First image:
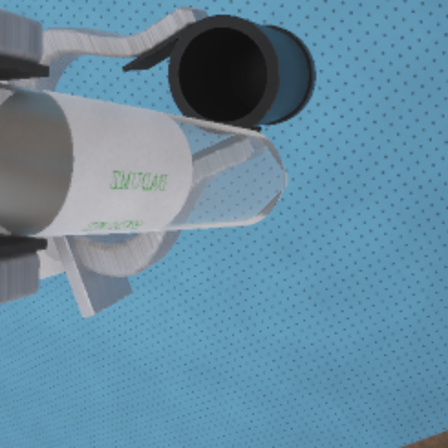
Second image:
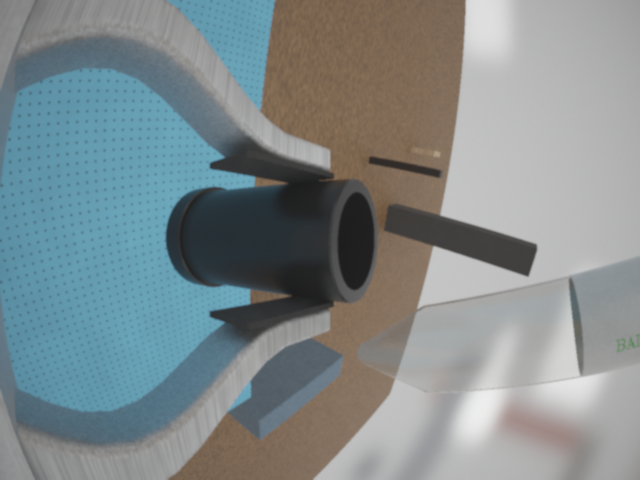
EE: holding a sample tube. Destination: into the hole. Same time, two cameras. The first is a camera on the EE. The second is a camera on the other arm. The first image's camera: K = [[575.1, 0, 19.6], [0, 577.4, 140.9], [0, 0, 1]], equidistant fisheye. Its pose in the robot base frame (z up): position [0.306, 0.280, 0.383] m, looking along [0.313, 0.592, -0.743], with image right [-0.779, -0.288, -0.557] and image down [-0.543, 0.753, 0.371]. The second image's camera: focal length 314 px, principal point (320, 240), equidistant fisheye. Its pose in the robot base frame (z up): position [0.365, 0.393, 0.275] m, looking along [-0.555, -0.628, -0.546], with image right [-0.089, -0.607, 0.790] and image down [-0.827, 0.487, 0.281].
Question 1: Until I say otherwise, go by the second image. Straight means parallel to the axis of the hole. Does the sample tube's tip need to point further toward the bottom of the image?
No
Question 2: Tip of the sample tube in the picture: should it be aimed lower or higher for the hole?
higher
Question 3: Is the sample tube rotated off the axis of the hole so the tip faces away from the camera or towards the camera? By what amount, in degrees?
away, 13 degrees
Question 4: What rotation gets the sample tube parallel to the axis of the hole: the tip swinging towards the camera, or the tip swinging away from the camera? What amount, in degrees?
towards, 13 degrees
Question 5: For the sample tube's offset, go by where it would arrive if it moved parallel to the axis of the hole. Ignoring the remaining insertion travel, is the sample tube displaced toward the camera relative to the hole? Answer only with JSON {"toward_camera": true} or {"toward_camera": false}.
{"toward_camera": false}
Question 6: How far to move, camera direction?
10 mm toward the camera.
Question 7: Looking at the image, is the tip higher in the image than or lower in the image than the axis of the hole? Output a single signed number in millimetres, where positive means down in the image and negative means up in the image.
30
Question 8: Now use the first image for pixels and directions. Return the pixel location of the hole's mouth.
(221, 74)
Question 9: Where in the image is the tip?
(279, 179)
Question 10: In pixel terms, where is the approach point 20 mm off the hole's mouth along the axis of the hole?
(196, 74)
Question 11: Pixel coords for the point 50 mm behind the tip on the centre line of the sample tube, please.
(161, 172)
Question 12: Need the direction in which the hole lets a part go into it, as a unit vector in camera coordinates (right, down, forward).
[0.61, -0.10, 0.79]
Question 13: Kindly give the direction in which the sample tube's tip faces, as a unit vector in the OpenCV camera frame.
[0.79, 0.08, 0.61]
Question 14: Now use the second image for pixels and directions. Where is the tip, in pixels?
(363, 353)
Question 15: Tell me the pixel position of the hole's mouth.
(358, 241)
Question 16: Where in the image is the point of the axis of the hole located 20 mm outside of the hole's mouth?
(437, 243)
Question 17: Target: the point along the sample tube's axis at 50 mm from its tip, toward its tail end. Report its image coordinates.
(553, 331)
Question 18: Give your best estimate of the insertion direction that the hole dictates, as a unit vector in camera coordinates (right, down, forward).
[-0.88, -0.03, 0.48]
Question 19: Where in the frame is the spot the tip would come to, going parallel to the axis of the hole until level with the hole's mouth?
(358, 352)
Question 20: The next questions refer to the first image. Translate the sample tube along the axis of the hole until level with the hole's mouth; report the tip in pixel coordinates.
(279, 179)
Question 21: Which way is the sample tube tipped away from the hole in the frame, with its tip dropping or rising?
dropping
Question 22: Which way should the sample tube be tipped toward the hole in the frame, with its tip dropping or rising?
rising
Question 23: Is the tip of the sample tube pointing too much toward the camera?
Yes
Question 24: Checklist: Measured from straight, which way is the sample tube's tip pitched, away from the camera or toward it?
The tip is pitched 12° toward the camera.
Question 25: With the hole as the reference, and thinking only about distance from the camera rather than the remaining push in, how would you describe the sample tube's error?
Closer to the camera than the target
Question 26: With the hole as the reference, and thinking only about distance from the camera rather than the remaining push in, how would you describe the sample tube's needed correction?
Further from the camera
